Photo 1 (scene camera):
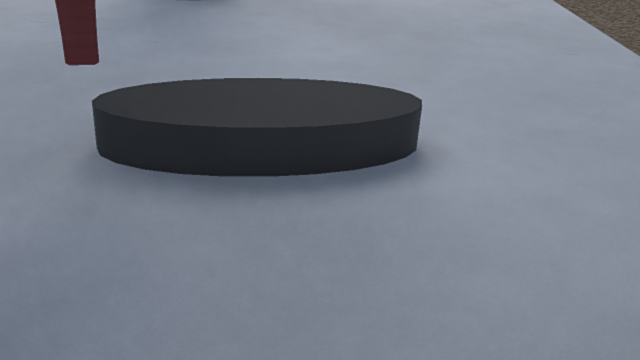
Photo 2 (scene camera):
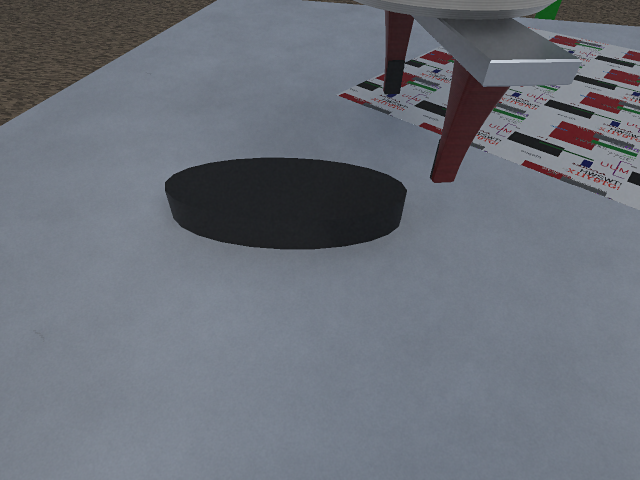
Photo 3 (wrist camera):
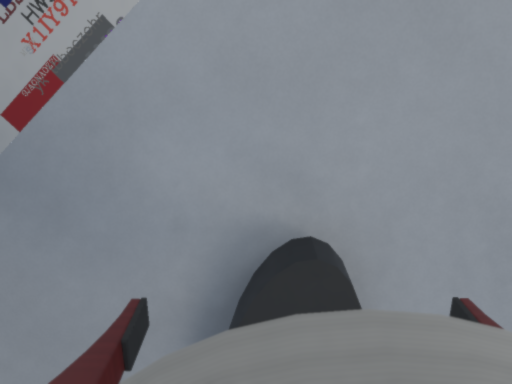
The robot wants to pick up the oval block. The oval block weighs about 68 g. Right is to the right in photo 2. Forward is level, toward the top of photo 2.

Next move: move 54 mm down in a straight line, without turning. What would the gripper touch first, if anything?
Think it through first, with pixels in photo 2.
Path of the gripper's tip: (412, 129) to (393, 222)
Height above the table: 44 mm to -10 mm
After 44 mm, a finger hits the table at (387, 167).
Answer: The table
